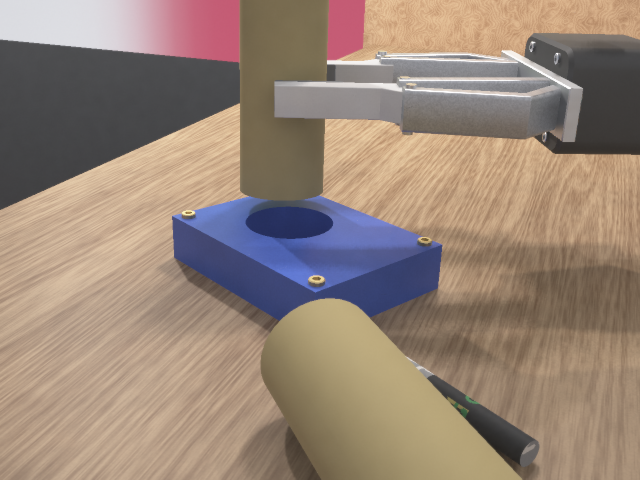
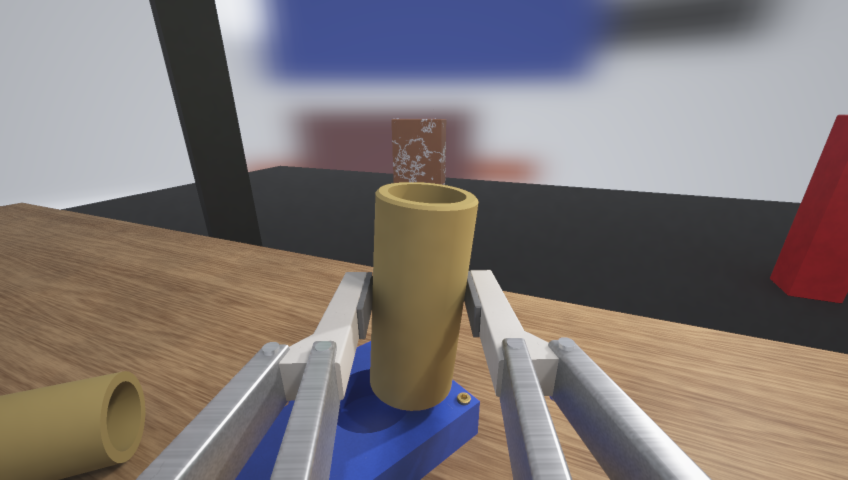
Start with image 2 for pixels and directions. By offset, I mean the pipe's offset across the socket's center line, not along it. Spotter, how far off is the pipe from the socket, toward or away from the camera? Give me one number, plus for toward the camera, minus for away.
-1.3 mm
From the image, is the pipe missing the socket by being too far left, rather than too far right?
No
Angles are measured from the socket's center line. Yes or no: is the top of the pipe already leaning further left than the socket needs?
no
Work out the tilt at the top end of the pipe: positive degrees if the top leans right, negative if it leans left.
+5°
